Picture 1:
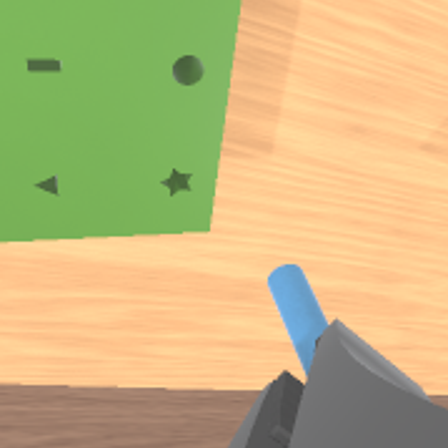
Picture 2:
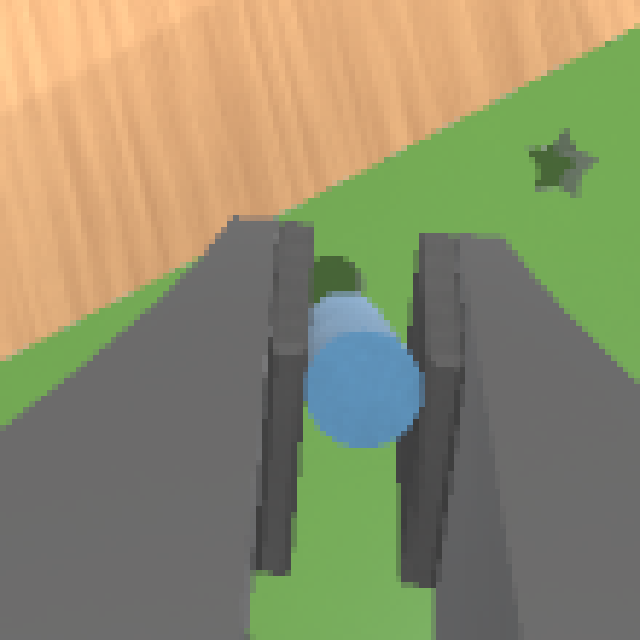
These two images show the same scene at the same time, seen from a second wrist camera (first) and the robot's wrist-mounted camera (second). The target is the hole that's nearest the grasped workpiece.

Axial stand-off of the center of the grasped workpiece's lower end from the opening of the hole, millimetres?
77.2 mm
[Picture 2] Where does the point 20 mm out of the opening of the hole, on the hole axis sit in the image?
[336, 294]
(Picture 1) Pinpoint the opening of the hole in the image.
[188, 70]
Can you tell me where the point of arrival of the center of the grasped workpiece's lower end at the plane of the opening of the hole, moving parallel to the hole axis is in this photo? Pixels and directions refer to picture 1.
[190, 68]
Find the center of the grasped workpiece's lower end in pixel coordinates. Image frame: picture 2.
[344, 334]
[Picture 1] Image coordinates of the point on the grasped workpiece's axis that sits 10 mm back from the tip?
[303, 319]
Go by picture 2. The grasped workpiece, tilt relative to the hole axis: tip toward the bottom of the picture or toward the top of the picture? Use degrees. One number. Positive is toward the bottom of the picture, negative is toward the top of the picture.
0
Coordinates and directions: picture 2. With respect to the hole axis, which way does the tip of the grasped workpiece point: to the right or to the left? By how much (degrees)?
0°
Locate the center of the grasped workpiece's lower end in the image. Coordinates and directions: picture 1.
[285, 278]
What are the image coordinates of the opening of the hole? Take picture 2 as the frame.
[332, 286]
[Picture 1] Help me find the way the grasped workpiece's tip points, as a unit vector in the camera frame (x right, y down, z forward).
[-0.32, -0.68, 0.66]
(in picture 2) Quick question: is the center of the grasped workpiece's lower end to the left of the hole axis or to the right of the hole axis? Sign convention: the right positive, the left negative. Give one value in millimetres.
-0.7
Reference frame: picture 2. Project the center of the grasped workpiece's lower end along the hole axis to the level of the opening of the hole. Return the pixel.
[326, 285]
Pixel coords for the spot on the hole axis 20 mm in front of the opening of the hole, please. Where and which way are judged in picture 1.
[206, 112]
